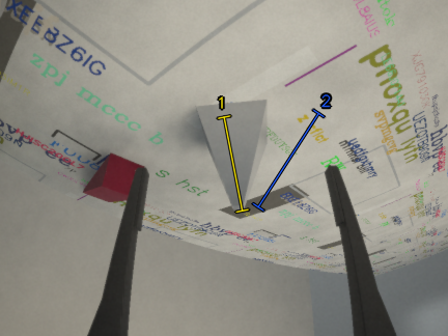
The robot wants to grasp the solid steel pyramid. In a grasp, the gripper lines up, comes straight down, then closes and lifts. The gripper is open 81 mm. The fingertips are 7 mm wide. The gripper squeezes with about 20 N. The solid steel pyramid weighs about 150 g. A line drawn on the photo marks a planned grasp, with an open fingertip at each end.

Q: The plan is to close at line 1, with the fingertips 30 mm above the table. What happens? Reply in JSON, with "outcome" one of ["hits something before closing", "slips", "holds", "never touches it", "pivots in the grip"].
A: {"outcome": "holds"}
